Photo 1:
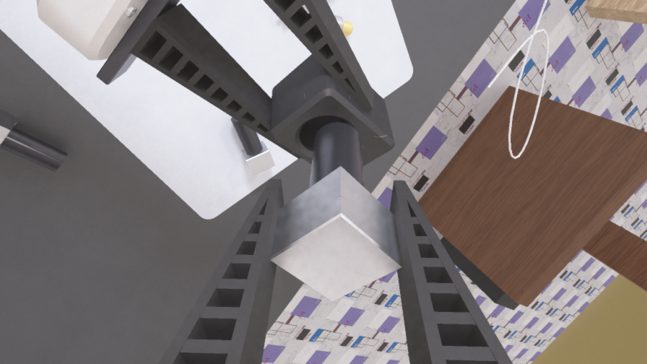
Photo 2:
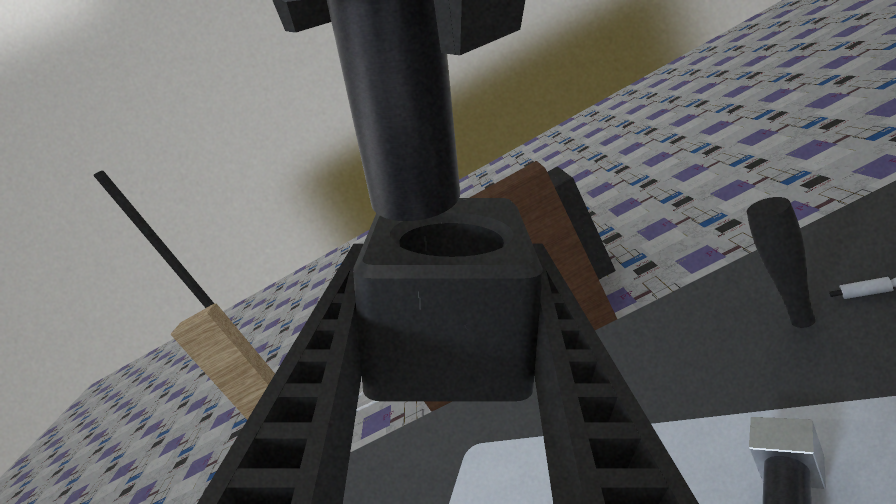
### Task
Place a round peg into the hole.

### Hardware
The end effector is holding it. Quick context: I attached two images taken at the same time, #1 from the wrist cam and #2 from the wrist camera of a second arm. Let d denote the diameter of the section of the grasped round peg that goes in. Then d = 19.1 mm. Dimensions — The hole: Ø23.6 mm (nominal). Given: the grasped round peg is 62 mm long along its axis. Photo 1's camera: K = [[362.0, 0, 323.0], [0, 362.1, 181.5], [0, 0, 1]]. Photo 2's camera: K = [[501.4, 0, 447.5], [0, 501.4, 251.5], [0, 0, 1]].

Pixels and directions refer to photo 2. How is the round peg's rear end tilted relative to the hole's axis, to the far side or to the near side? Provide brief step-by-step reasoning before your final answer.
If it were straight, the round peg would be seen about 73° from end-on
It's seen about 61° from end-on
Its rear end leans 73 - 61 = 12° to the near side, so its tip points to the far side
Final answer: Near side
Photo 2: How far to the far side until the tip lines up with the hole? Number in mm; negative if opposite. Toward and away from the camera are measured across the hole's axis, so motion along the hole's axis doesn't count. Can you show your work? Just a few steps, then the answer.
Photo 2: tip at [415, 196], hole at [451, 232]
Photo 1: tip at [337, 142], hole at [326, 139]
Let g be the gap along the axis, d the offset away from photo 2's camera, and s the offset to the right in photo 2
s ≈ -7.8 mm
In photo 2 it looks 7.6 mm out along the axis: 0.94 g + 0.35 d + 0.01 s = 7.6
In photo 1 it looks 4.5 mm across the axis (right is positive): 0.65 d - 0.76 s = 4.5
Solving: g = 9.0 mm, d = -2.2 mm
Final answer: 2.2
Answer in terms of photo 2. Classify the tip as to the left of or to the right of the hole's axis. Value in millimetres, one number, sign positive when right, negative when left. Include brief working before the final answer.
Tip at [415, 196], hole at [451, 232]
Gap along the axis ≈ 9.0 mm
Pushed straight in, it lands at [416, 236]
Its miss has a component of 34.9 px left
Scale that way ≈ 4.5 px/mm
Offset = 34.9 / 4.5 = 7.8 mm
Final answer: -7.8
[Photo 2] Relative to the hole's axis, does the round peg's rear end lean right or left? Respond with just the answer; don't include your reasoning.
Left
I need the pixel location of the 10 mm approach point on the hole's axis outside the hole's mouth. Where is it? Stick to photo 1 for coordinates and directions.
[327, 156]
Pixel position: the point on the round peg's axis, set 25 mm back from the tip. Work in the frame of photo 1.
[336, 180]
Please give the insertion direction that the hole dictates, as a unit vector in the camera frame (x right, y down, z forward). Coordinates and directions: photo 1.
[-0.05, -0.79, 0.61]
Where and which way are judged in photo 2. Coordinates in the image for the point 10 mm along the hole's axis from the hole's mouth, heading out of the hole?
[451, 189]
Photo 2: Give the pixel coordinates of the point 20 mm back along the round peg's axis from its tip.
[401, 105]
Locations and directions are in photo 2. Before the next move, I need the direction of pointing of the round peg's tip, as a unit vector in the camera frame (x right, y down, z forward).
[0.10, 0.80, 0.59]
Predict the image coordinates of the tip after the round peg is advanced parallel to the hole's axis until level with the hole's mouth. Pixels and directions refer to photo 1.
[335, 127]
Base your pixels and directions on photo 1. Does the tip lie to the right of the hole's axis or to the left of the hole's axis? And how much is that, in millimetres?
4.6 mm right
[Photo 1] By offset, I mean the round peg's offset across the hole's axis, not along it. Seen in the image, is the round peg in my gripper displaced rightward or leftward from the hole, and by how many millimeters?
Rightward, 4.6 mm
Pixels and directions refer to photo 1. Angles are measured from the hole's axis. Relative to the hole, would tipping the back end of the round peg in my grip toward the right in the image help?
Yes
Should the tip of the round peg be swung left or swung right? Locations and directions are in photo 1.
It should be swung left.
